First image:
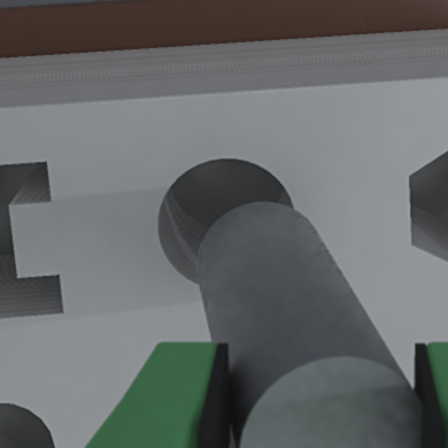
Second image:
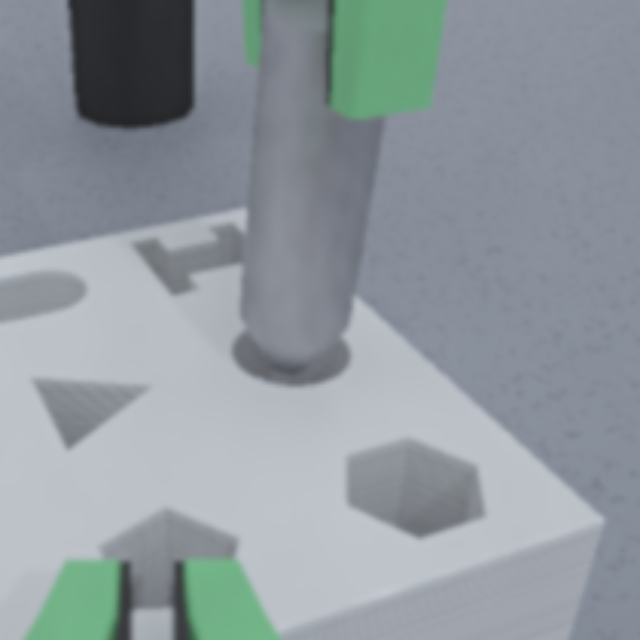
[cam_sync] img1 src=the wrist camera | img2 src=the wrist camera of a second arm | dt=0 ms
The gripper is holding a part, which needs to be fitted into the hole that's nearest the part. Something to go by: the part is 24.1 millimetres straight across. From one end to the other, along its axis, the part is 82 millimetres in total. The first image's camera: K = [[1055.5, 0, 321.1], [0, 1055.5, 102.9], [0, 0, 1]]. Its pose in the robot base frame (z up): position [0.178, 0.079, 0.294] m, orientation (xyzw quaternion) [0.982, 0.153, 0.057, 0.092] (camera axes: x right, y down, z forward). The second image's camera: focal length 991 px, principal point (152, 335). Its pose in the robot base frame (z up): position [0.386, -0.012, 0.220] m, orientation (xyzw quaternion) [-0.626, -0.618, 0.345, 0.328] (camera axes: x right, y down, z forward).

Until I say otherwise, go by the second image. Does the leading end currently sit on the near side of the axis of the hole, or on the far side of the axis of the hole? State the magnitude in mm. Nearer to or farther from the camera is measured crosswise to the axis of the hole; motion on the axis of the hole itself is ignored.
near side, 5.5 mm
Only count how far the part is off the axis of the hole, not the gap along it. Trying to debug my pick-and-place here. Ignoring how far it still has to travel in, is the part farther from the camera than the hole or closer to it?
Closer
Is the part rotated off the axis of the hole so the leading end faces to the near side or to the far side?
far side
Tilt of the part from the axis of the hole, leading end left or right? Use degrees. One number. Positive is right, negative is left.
-3
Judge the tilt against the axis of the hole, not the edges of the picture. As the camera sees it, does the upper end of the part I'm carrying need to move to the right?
No
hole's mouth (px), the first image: (227, 225)
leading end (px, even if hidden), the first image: (251, 239)
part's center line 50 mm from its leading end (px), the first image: (293, 342)
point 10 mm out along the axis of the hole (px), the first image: (227, 241)
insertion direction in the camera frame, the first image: [-0.08, -0.20, 0.98]
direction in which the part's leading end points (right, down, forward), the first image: [-0.19, -0.19, 0.96]
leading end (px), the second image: (288, 362)
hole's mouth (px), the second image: (291, 351)
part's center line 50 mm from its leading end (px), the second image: (313, 166)
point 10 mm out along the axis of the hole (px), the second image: (293, 314)
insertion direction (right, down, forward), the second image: [0.03, 0.84, 0.55]
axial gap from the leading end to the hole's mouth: 0.6 mm
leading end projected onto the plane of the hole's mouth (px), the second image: (288, 364)
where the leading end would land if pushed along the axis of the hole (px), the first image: (250, 238)
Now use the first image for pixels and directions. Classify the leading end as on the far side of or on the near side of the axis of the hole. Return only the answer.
far side
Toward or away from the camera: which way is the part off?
Away from the camera
